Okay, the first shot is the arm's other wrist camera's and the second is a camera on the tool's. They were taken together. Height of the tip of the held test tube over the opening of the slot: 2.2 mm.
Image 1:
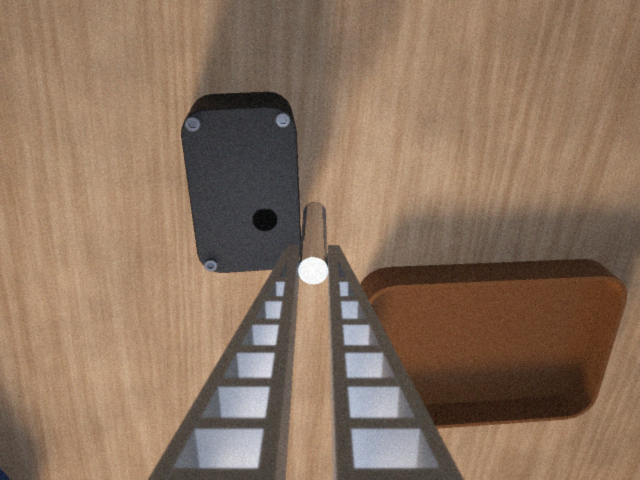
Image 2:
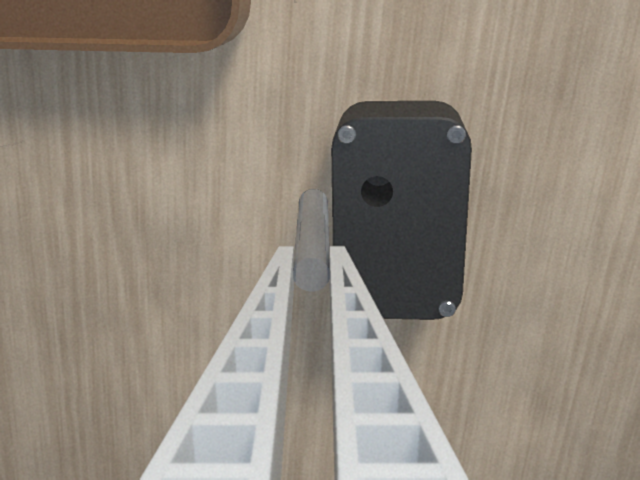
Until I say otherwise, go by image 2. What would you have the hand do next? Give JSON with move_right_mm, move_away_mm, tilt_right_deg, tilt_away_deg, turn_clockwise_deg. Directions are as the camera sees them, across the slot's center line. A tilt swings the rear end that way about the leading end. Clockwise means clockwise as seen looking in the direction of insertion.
{"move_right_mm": 20.5, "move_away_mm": -7.7, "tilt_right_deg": -6, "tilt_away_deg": -1, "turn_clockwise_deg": 0}
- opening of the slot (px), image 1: (264, 219)
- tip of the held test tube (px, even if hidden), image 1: (314, 212)
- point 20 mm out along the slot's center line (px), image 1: (265, 239)
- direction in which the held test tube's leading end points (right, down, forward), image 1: [0.00, -0.40, 0.92]
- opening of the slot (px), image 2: (377, 191)
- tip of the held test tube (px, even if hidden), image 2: (313, 201)
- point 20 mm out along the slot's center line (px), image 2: (375, 210)
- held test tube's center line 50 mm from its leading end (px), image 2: (311, 265)
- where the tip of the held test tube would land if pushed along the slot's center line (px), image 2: (314, 199)
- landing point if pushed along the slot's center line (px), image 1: (314, 210)
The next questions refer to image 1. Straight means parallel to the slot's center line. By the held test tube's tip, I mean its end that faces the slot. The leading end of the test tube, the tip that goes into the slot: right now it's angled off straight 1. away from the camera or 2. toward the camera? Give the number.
1
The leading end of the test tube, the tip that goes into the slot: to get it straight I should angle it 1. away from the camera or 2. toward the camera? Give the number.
2
